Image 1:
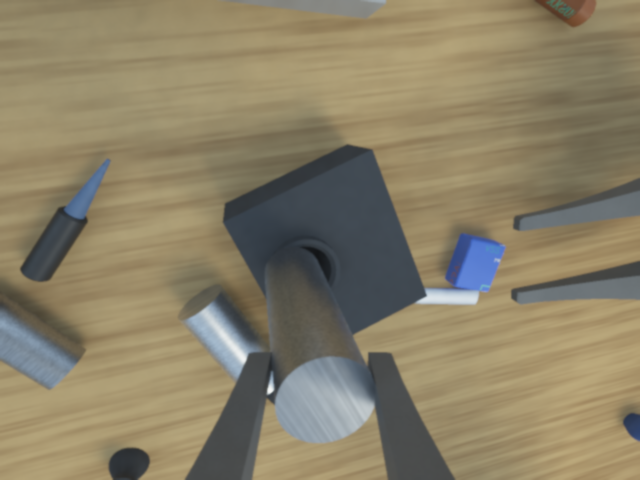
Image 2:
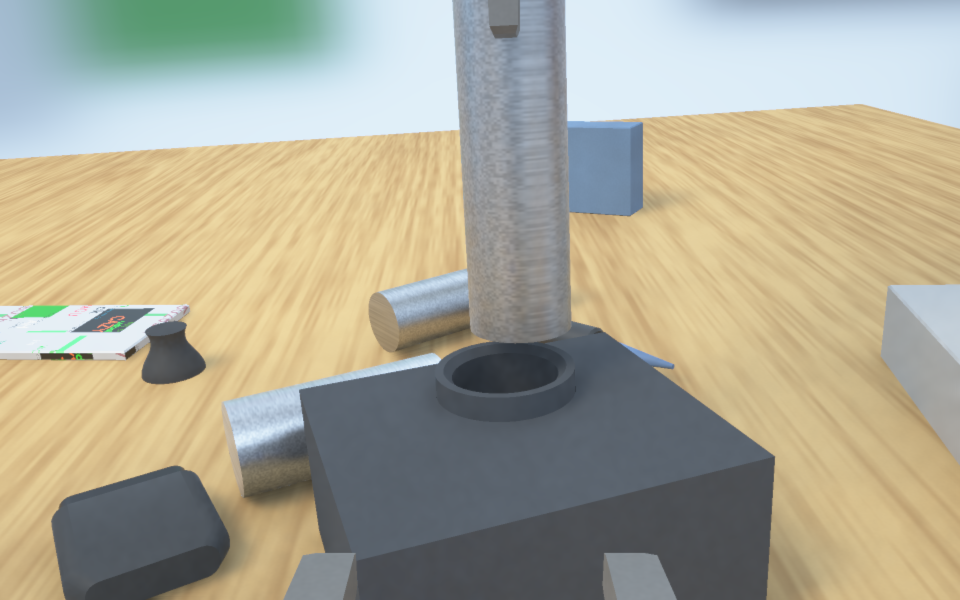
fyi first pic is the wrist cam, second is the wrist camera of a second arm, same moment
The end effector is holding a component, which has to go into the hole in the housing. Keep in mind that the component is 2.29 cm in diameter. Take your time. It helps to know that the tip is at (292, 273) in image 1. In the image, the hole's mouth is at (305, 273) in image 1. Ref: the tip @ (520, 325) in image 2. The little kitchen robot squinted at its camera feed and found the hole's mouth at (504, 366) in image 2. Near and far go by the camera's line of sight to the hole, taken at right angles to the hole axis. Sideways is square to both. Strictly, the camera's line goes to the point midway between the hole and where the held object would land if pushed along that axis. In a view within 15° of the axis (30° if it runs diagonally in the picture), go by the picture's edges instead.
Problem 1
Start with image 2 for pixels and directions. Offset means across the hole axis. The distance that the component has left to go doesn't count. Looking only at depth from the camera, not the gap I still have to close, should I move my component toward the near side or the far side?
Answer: Toward the near side.
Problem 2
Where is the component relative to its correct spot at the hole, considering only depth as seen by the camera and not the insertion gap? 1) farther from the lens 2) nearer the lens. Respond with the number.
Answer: 1
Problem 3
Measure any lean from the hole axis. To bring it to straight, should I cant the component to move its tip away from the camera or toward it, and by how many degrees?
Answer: Tip away from the camera, 2.4°
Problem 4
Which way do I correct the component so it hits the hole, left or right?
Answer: left
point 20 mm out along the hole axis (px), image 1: (314, 293)
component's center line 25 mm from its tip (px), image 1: (299, 300)
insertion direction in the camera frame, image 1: [-0.21, -0.29, 0.93]
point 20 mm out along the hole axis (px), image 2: (499, 281)
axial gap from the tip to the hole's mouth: 7.0 mm
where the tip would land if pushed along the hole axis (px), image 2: (522, 354)
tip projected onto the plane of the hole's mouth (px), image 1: (290, 267)
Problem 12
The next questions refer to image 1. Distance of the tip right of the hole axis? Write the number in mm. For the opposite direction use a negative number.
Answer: -5.1
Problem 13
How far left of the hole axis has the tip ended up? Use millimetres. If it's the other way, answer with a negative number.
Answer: 5.1
